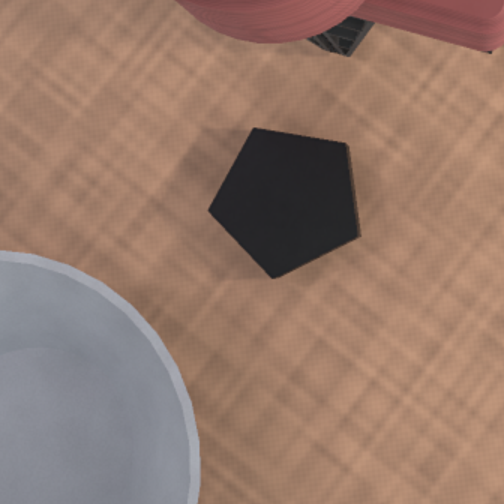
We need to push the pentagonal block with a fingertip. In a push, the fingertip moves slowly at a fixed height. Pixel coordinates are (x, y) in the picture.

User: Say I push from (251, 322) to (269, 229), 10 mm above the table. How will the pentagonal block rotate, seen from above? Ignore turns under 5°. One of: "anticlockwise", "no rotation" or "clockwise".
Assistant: no rotation
